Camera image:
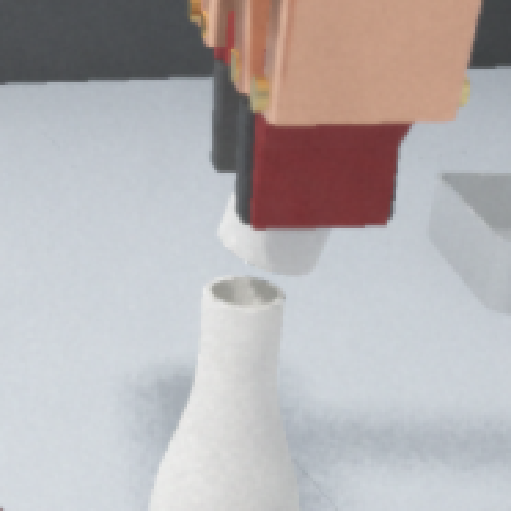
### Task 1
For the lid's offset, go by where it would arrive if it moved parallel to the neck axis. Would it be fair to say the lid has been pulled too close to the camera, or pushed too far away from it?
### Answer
pushed
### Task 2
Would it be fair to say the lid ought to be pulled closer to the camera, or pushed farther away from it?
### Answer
pulled
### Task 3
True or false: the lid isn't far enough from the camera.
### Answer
False
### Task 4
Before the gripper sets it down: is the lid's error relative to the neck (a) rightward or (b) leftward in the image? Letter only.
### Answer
a
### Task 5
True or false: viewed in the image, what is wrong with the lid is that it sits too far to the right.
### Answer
True
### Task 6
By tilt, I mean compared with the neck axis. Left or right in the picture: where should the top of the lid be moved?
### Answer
Left
